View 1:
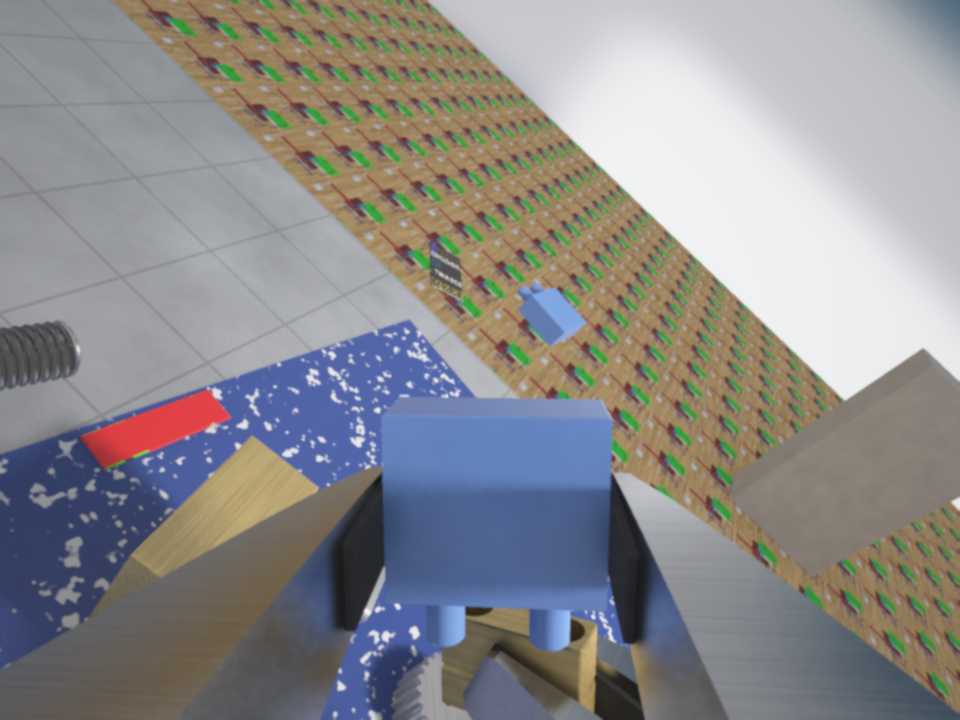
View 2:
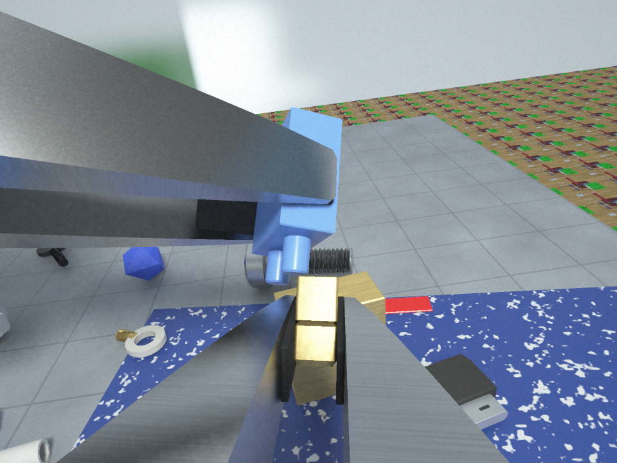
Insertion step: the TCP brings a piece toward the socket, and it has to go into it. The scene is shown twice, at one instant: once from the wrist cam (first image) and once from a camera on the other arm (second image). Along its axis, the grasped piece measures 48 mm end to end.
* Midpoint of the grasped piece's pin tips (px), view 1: (496, 639)
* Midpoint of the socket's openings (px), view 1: (517, 616)
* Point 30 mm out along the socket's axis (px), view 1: (519, 487)
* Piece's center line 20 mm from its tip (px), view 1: (497, 546)
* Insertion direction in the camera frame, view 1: [0.00, 0.98, 0.19]
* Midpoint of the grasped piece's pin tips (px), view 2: (285, 279)
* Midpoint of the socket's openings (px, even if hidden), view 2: (319, 284)
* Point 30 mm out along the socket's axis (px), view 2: (322, 194)
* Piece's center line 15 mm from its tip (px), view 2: (289, 233)
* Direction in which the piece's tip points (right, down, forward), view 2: [-0.08, 0.96, -0.28]
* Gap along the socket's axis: 1.3 mm
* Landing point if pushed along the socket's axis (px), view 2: (284, 283)
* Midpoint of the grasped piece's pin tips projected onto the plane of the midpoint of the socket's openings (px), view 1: (496, 645)
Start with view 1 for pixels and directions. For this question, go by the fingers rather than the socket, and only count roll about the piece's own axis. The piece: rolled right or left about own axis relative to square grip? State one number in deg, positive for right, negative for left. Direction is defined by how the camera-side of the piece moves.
0.0
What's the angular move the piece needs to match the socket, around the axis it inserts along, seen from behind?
21.6 degrees clockwise
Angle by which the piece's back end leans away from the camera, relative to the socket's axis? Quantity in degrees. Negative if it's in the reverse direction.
2.3
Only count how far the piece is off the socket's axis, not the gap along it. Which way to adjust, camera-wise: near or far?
Far.
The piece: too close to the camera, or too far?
Too close
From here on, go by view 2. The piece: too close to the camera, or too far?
Too far
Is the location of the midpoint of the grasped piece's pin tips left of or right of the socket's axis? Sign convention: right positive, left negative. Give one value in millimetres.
-11.1
